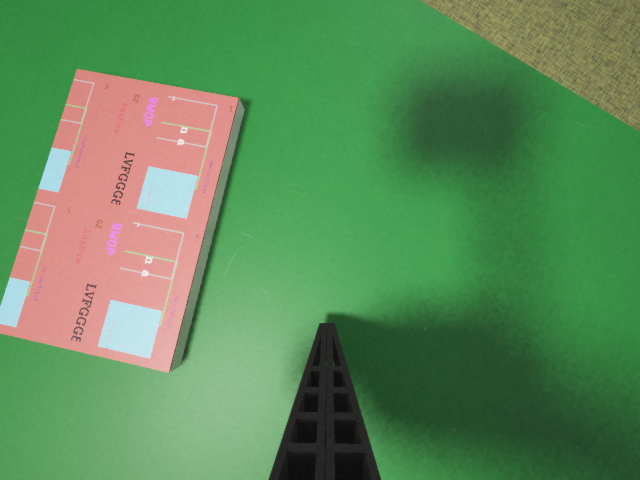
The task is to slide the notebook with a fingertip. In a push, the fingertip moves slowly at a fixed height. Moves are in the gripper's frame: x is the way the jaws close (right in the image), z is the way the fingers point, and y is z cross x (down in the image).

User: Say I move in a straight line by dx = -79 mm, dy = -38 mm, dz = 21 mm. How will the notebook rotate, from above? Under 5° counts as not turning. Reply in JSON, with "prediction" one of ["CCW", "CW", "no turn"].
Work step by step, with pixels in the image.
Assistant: The push goes from [327, 331] to [161, 236].
In the image, it goes mostly left.
The center of mass is at [127, 213].
The push's line passes through the center of mass.
Pushing left, through the center of mass, slides it with almost no turn.
Answer: {"prediction": "no turn"}
